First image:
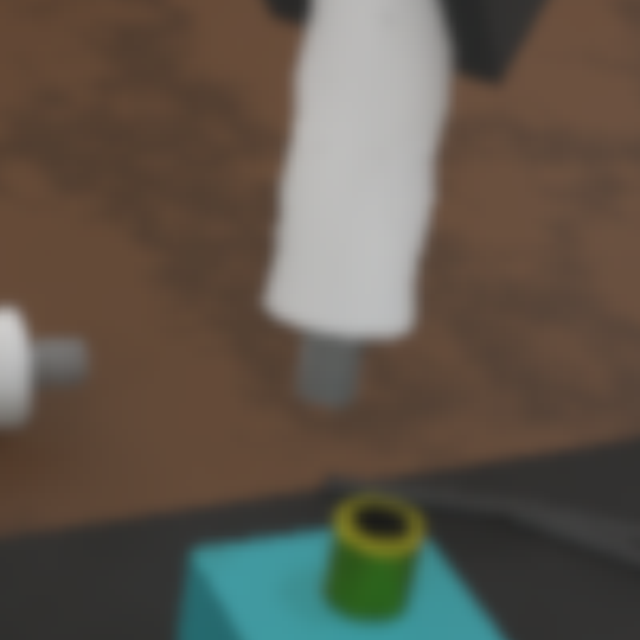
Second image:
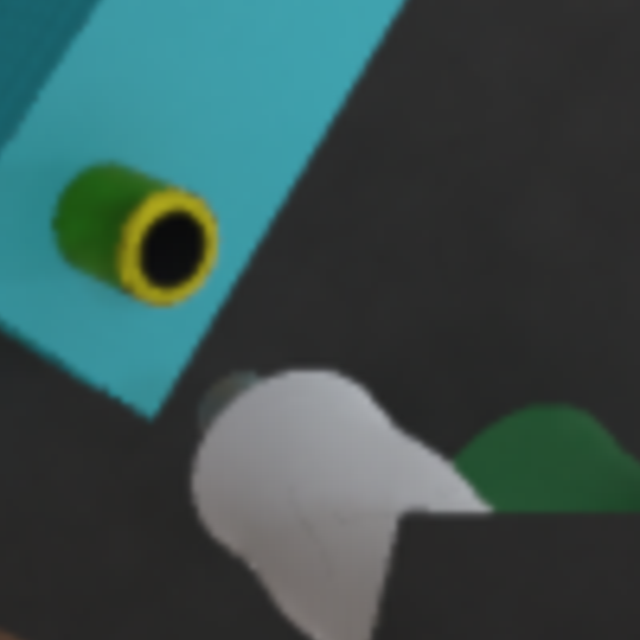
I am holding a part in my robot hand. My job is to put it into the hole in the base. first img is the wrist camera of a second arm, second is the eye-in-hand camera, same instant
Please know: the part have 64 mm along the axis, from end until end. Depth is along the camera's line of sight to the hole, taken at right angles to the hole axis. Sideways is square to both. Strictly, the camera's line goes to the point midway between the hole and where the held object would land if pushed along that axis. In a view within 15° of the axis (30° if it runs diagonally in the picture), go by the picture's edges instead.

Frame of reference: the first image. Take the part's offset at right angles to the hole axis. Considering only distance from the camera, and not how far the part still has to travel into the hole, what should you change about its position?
Move it closer to the camera
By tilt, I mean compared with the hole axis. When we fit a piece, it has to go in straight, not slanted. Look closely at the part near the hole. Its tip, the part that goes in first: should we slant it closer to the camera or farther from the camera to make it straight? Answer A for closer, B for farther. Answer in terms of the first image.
B
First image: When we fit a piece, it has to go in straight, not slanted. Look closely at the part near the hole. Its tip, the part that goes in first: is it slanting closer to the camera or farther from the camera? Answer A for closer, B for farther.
A
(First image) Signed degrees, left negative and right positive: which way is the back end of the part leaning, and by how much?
-2°
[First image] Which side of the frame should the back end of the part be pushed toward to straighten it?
Right
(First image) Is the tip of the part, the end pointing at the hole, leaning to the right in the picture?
Yes
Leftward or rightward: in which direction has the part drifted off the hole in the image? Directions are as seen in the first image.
Leftward
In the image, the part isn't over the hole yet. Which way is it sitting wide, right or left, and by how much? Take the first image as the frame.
Left, 8 mm
